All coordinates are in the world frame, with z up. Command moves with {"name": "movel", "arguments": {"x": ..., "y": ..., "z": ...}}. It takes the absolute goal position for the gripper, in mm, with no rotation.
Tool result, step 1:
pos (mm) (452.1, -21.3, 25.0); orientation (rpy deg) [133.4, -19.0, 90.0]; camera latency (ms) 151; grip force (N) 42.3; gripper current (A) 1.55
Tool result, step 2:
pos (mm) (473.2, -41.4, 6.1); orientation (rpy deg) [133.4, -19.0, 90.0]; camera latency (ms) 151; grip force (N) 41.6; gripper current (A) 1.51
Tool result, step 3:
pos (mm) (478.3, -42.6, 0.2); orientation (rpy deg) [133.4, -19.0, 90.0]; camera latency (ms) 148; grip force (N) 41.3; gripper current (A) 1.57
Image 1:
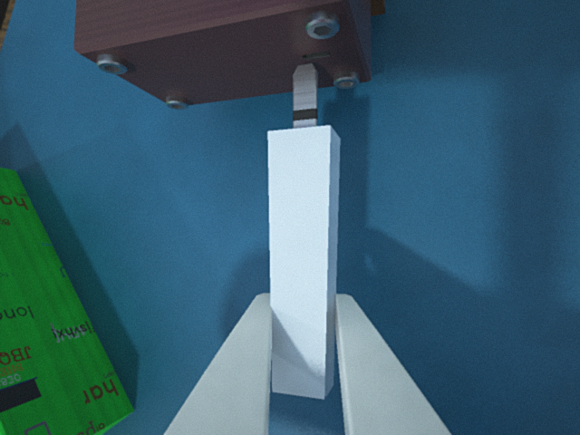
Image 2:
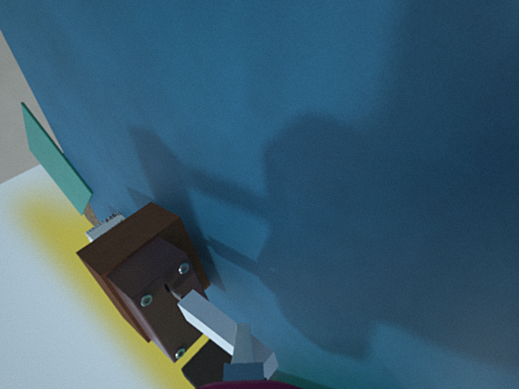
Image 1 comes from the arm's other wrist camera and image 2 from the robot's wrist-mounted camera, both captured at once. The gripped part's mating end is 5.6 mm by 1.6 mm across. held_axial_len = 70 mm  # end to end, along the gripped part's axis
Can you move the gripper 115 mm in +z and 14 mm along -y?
{"name": "movel", "arguments": {"x": 478.3, "y": -56.6, "z": 115.2}}
